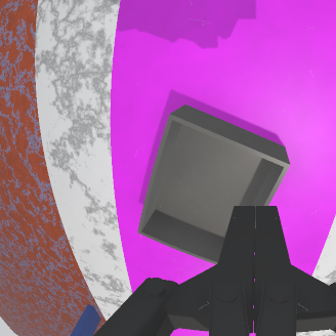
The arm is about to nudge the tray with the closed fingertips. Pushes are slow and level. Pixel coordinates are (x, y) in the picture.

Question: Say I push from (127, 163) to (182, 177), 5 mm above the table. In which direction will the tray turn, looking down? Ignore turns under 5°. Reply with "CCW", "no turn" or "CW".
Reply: no turn
